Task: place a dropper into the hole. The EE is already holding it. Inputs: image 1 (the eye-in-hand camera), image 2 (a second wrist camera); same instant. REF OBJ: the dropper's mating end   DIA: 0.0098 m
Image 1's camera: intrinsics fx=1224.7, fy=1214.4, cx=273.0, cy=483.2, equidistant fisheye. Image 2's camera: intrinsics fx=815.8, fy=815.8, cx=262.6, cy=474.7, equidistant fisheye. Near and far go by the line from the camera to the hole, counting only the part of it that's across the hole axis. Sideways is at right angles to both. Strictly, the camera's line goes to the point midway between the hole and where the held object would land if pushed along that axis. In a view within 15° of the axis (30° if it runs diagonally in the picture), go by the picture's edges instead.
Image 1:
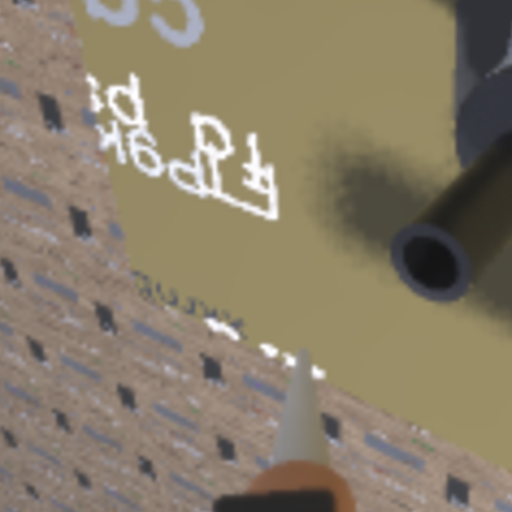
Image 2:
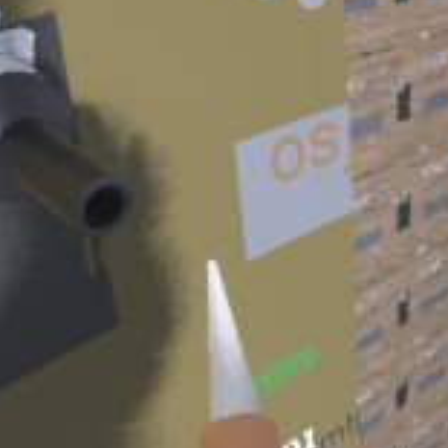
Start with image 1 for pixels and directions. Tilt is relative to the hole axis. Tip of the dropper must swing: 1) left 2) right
2
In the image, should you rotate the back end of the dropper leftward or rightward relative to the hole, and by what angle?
Leftward, 20°
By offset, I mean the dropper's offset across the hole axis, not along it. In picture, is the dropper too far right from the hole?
No
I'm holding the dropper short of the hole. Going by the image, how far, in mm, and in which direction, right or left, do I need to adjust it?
4 mm, right
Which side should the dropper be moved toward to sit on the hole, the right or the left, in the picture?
right
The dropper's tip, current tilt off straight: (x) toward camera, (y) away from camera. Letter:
y
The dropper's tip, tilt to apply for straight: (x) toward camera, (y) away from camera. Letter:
x
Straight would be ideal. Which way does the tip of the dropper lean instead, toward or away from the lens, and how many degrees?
Away from the lens, 27°
